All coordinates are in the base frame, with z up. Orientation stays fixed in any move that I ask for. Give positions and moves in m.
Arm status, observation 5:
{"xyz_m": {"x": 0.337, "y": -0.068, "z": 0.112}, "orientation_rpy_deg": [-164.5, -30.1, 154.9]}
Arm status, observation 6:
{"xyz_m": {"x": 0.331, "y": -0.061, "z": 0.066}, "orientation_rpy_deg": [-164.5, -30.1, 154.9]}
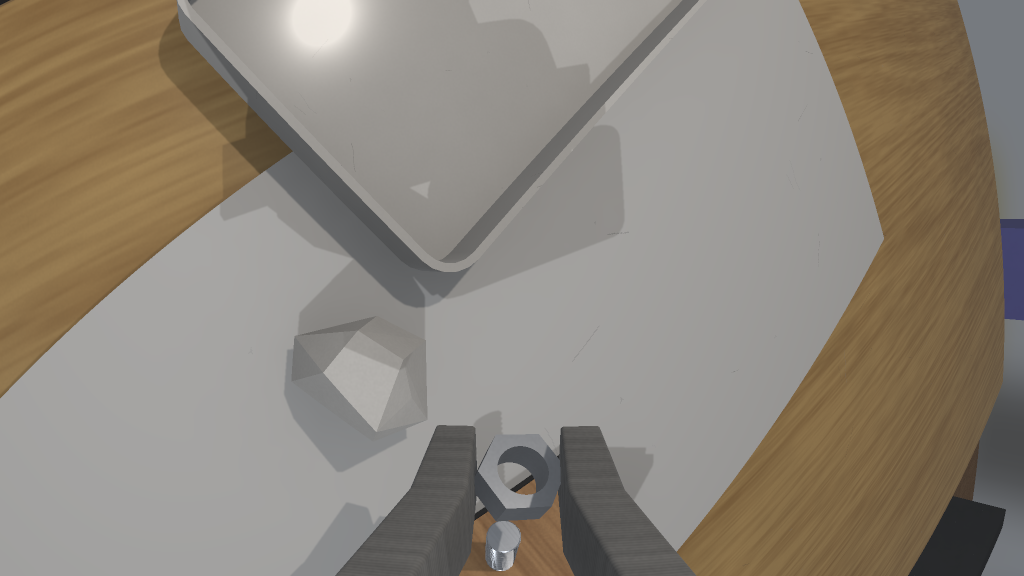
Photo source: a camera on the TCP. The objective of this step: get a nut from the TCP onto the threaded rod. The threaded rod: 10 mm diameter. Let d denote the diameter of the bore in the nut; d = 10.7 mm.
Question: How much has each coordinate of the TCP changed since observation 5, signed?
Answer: {"x": -0.006, "y": 0.007, "z": -0.046}
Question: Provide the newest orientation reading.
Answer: [-164.5, -30.1, 154.9]
